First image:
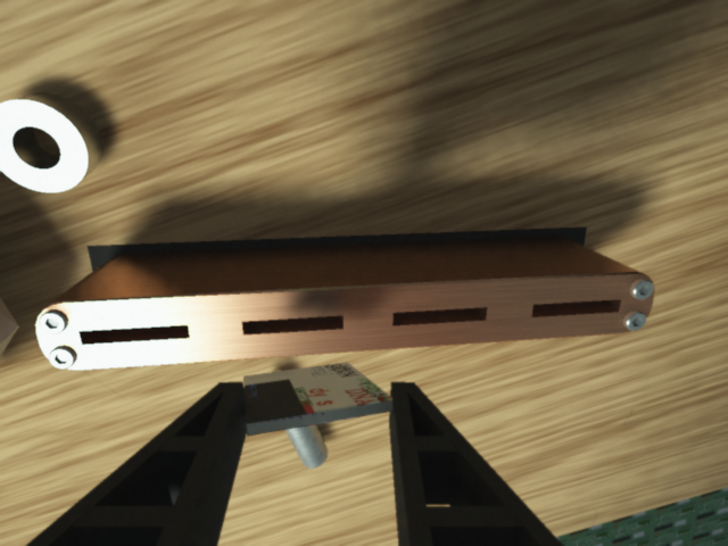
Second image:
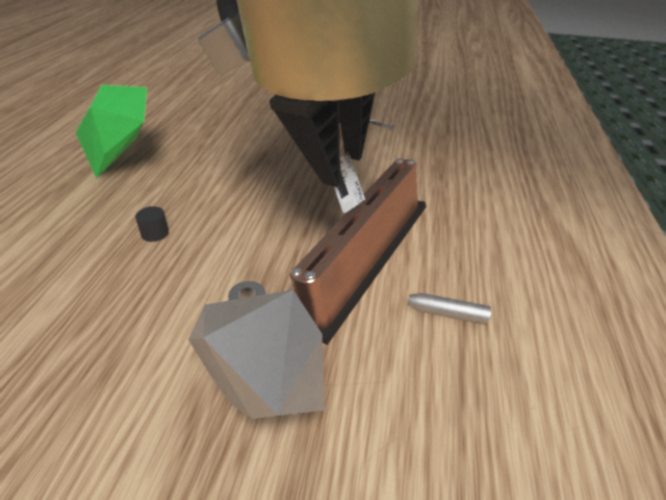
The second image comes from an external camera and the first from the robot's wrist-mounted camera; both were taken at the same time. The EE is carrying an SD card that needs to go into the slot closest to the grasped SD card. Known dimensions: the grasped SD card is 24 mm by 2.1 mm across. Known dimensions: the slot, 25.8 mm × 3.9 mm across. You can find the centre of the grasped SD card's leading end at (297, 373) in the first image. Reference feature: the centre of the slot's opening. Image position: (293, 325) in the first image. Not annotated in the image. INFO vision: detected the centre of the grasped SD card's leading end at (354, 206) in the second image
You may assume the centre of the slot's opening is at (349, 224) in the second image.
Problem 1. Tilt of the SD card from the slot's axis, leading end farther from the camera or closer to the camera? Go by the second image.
closer

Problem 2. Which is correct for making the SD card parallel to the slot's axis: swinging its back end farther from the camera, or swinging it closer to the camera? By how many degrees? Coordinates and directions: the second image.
closer, 18°

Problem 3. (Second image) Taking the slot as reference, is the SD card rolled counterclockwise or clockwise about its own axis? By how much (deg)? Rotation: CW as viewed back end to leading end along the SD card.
0°

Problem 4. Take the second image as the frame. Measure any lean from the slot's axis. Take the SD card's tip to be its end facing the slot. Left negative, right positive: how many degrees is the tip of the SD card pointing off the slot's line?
11°

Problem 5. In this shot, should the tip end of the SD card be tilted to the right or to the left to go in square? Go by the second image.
It should be tilted to the left.

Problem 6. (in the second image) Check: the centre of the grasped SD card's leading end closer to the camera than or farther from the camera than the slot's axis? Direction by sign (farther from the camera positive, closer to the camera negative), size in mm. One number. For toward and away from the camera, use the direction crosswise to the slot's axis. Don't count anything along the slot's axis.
-2

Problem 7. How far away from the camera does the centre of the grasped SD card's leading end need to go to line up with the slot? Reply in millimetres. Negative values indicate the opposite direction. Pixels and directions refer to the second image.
2

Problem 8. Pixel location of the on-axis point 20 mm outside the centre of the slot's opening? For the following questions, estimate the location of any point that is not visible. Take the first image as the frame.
(291, 367)

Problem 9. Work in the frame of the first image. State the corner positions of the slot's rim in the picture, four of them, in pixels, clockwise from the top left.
(241, 321), (343, 315), (343, 329), (243, 335)

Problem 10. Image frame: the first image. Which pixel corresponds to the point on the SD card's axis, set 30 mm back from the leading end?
(321, 413)

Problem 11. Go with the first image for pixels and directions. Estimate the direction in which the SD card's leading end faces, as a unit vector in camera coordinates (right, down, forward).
[-0.27, 0.02, 0.96]

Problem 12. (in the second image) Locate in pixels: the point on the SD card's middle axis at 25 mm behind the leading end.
(341, 168)

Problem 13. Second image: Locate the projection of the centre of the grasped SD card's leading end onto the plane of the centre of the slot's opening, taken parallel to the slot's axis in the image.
(357, 225)

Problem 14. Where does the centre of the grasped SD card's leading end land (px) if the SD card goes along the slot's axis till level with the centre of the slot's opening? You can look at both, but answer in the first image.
(297, 343)

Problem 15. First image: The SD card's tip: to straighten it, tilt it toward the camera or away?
Toward, by 20°.

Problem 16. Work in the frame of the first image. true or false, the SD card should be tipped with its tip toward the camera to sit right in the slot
true
